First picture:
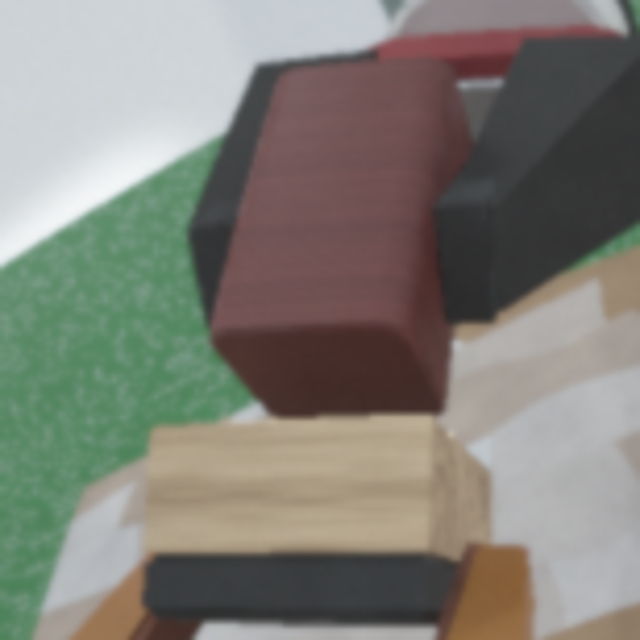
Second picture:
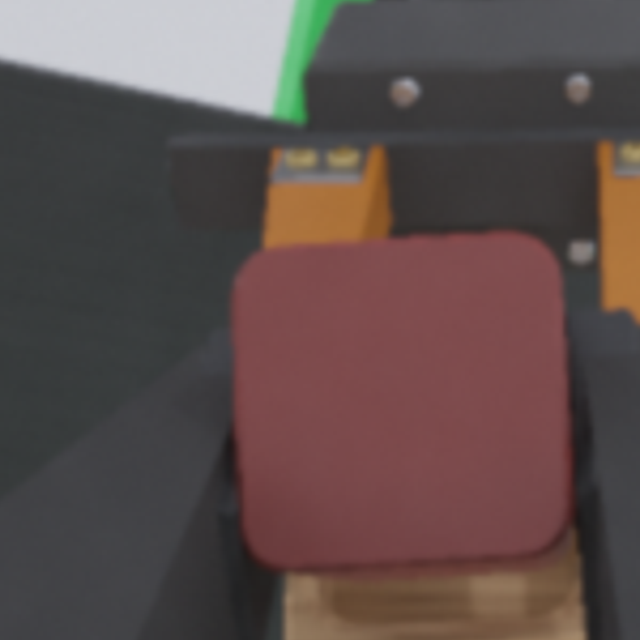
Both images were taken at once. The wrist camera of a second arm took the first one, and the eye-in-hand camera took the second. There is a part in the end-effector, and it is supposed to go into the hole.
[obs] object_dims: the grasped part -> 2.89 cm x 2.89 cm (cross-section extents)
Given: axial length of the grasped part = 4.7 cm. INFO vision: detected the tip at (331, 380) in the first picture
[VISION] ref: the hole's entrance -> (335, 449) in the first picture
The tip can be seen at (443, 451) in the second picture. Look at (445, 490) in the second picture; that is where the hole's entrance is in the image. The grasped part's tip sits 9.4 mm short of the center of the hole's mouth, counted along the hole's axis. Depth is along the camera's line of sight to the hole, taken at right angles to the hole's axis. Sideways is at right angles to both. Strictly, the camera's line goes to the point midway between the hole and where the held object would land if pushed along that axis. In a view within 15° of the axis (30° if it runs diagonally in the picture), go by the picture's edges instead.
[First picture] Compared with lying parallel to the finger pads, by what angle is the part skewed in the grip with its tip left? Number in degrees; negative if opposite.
+1
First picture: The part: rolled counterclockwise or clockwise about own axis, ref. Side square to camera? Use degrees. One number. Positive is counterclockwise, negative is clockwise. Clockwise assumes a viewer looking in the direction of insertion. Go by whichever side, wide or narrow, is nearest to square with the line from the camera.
-22
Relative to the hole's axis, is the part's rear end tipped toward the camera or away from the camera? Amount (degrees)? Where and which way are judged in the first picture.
10° away
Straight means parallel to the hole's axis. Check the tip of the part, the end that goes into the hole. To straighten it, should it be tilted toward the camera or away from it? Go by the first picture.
Away from it
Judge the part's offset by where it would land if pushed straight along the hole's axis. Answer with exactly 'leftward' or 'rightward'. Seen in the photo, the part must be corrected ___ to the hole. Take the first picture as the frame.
rightward
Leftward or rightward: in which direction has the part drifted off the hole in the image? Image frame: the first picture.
Leftward
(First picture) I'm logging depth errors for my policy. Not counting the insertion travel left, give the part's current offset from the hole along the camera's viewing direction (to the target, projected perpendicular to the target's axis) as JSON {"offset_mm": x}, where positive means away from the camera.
{"offset_mm": -1.8}
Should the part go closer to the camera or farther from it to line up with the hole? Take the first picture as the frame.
Farther
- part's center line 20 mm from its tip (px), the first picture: (352, 258)
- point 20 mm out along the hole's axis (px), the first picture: (344, 312)
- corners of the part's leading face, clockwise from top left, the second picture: (320, 340), (556, 327), (569, 564), (327, 579)
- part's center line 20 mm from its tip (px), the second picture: (428, 433)
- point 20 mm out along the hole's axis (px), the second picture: (432, 441)
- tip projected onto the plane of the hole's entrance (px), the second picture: (449, 474)
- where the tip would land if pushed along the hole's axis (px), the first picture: (327, 446)
